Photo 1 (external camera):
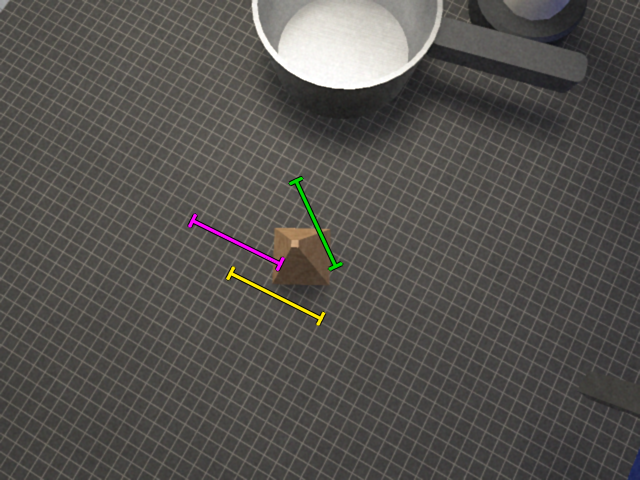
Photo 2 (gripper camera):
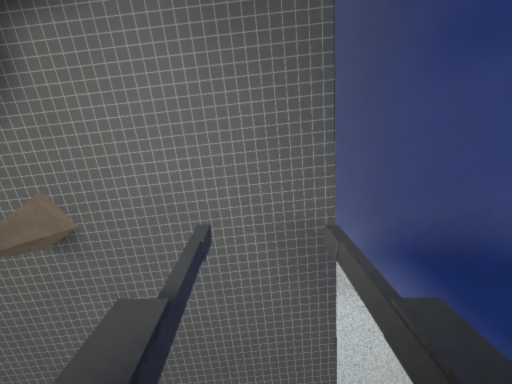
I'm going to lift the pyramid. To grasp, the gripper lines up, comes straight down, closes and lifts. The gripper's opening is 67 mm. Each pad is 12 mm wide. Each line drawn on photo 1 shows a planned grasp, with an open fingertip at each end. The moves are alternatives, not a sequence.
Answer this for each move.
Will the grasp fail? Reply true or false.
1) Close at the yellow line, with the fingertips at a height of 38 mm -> true
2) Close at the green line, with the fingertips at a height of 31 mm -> true
